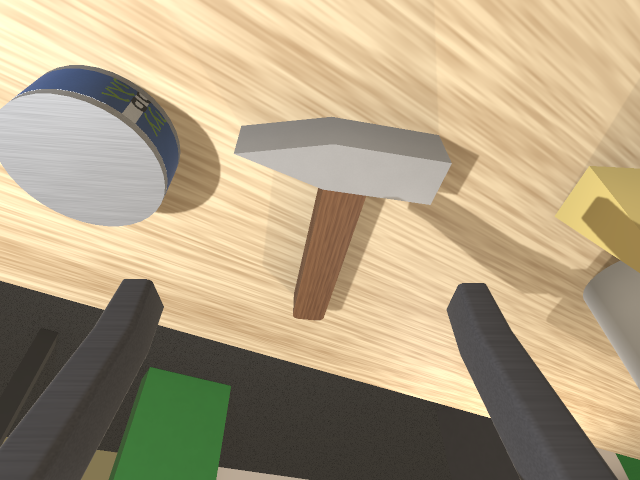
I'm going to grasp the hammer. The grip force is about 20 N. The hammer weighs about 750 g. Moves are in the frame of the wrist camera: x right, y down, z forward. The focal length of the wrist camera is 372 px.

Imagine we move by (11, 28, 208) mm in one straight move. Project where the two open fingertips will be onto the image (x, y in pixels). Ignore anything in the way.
(276, 292) and (380, 293)

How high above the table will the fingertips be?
13 mm

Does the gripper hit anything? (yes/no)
no
